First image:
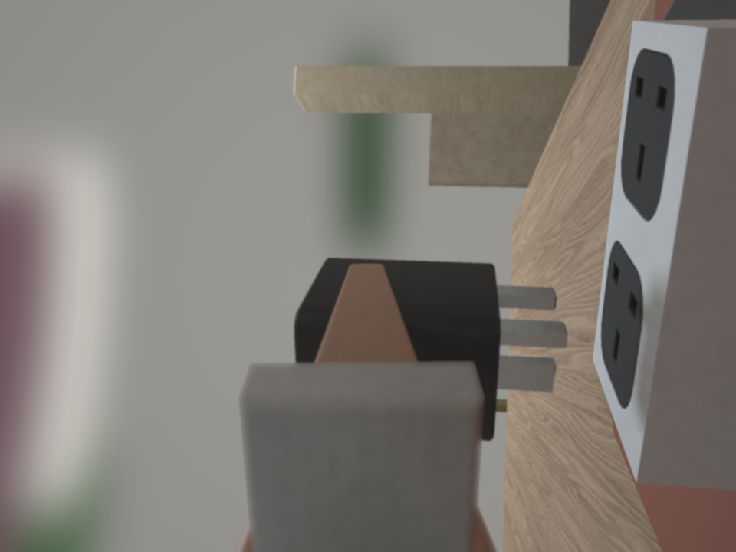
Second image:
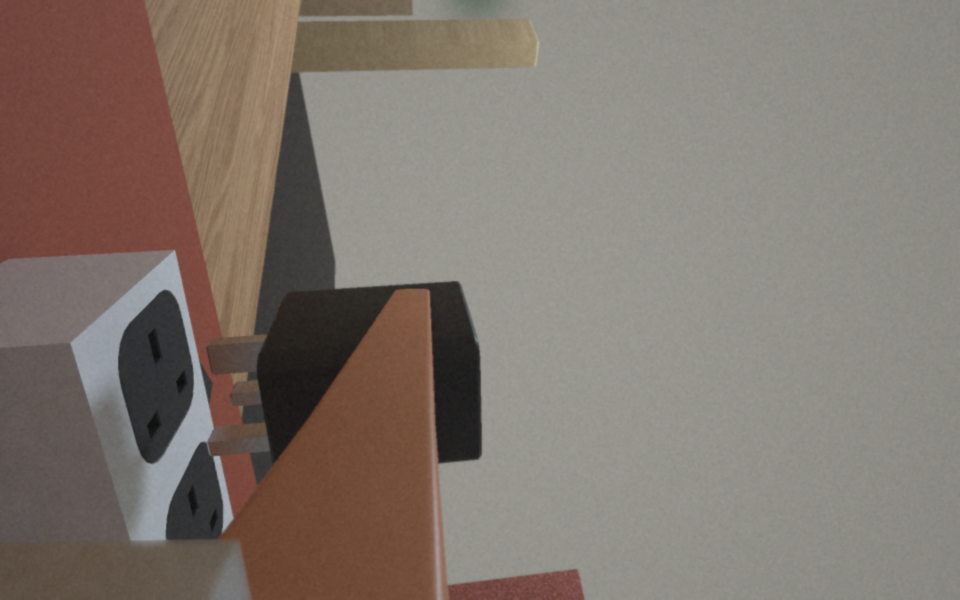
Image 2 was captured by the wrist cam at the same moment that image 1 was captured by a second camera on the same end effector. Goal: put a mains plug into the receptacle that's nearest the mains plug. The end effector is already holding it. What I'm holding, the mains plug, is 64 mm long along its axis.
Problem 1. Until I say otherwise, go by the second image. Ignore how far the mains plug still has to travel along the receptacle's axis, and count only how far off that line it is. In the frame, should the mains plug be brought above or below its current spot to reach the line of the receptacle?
Above

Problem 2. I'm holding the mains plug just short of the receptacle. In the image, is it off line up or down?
down

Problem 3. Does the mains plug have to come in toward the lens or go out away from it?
out
